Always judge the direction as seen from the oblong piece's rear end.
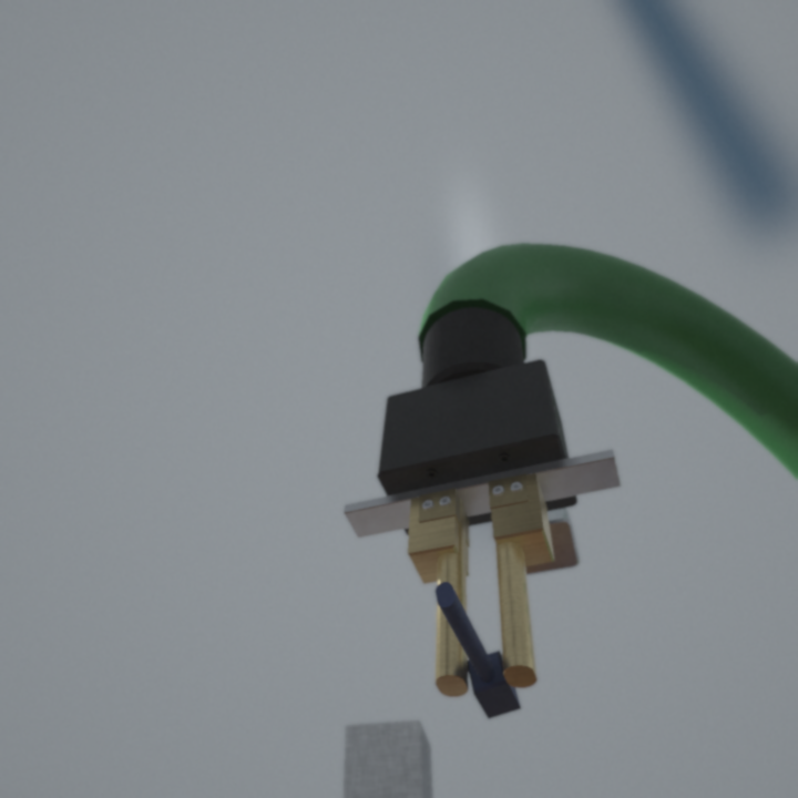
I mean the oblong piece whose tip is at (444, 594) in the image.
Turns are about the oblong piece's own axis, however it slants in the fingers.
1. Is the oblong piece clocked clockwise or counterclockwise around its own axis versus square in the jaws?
Clockwise
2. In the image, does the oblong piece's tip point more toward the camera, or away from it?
Toward
